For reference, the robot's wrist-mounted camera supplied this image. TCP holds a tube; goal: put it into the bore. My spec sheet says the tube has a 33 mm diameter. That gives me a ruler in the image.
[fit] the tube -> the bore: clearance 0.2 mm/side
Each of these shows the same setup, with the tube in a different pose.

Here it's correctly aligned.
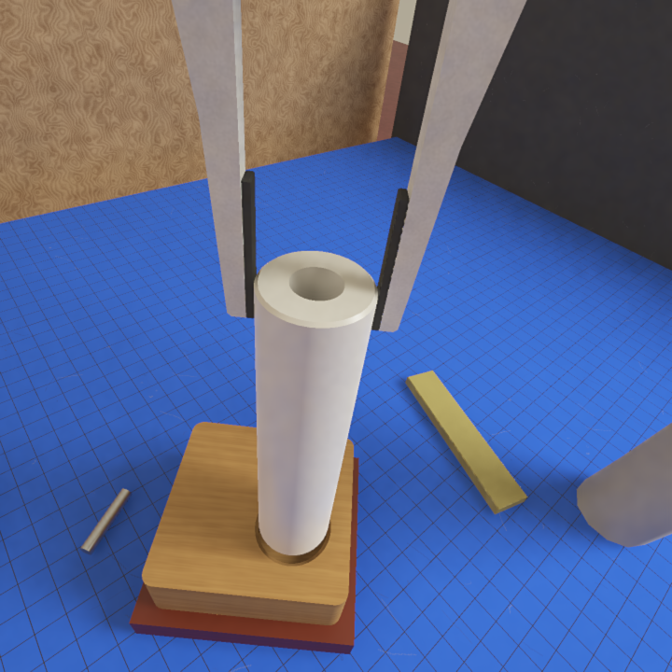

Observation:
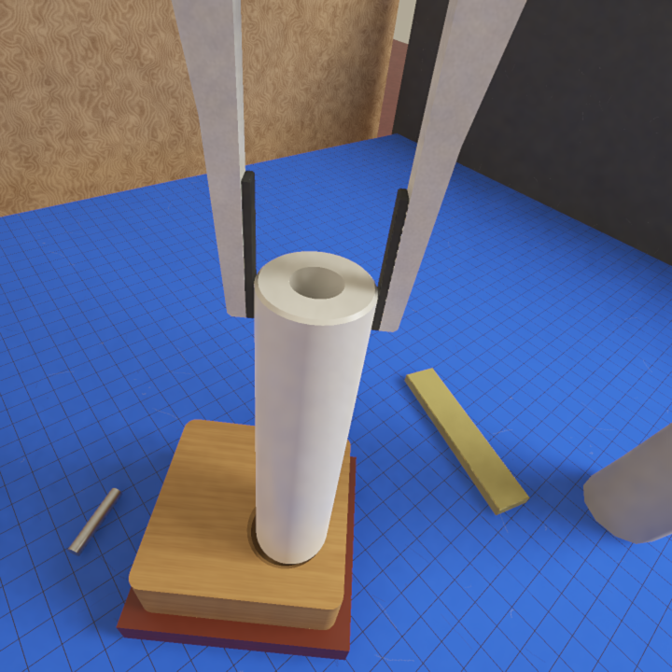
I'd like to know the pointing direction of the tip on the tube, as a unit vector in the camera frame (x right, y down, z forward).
[-0.11, 0.75, 0.65]

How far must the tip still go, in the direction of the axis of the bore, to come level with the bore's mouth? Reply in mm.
1 mm

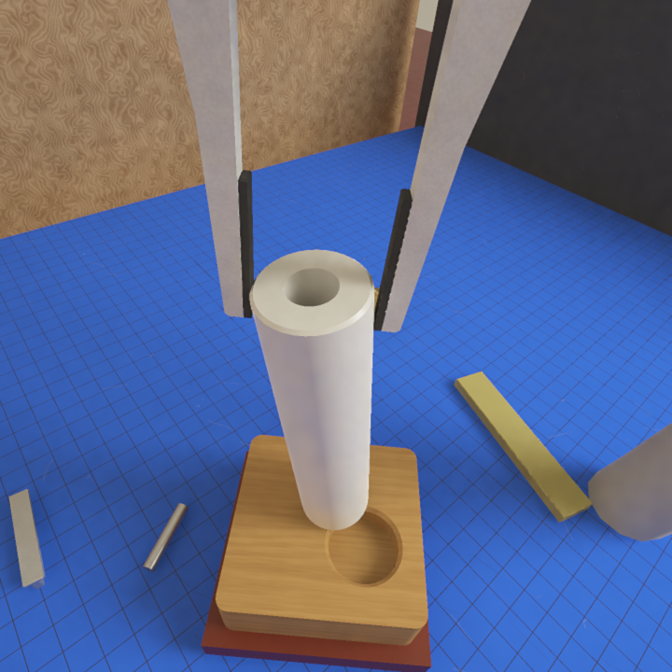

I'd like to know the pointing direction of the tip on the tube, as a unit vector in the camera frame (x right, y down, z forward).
[0.04, 0.66, 0.75]

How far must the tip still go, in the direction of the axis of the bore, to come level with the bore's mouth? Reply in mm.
5 mm

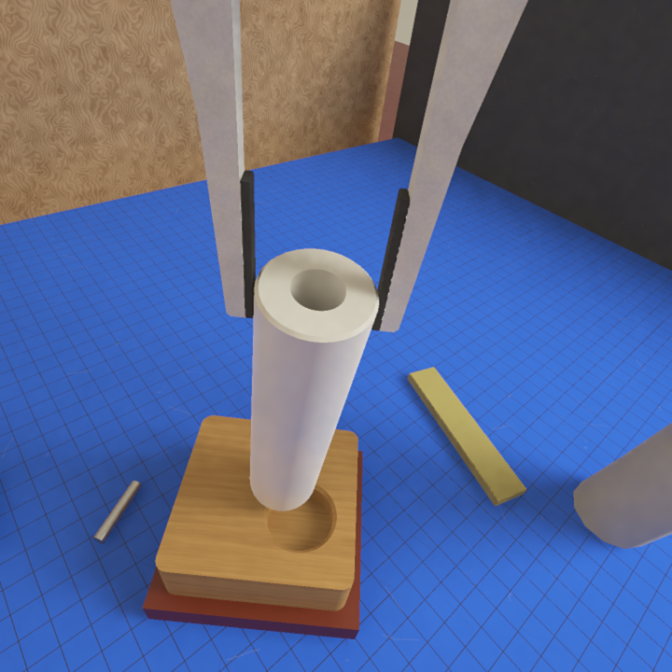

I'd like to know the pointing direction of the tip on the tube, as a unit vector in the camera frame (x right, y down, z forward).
[-0.16, 0.60, 0.78]

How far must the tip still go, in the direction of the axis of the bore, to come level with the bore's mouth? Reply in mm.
12 mm

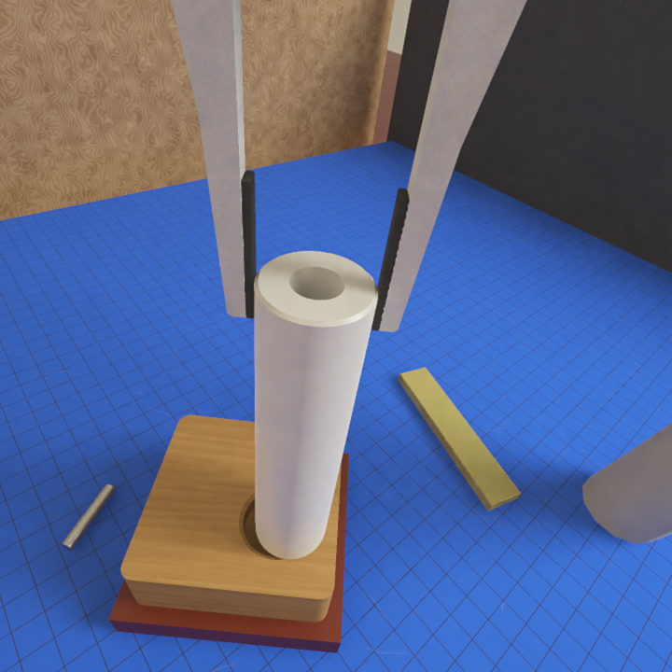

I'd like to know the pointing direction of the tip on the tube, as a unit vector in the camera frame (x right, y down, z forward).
[-0.12, 0.74, 0.67]

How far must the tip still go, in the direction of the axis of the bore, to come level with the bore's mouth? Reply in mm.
0 mm
